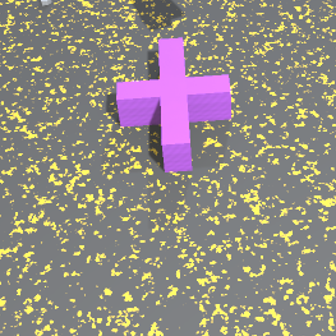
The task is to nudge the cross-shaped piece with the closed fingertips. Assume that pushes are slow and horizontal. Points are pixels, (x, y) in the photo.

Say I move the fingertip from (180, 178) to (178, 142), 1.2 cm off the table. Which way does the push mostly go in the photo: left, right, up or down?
up

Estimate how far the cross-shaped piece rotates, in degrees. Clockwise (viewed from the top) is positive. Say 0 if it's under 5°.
0
